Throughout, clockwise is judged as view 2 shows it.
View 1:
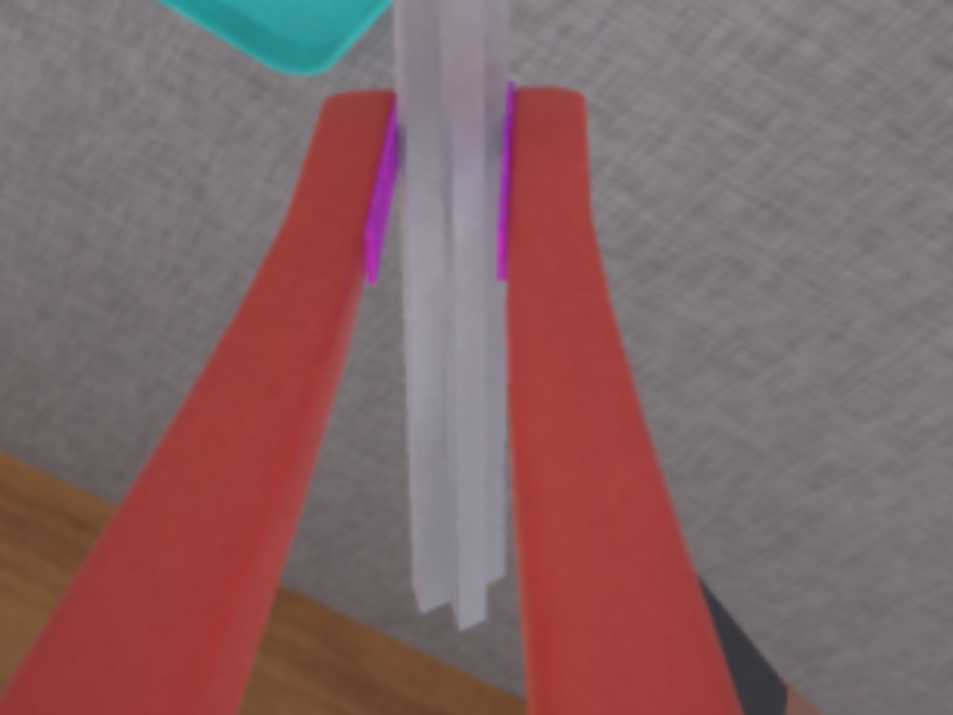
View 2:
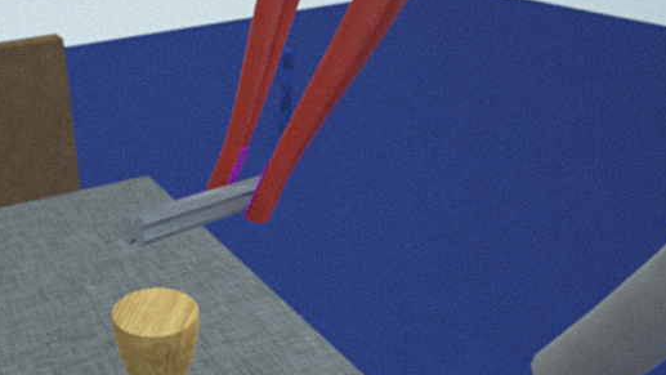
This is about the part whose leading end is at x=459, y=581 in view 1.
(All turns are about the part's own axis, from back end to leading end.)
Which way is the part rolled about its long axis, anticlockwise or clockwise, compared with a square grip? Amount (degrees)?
Clockwise, 22.4°
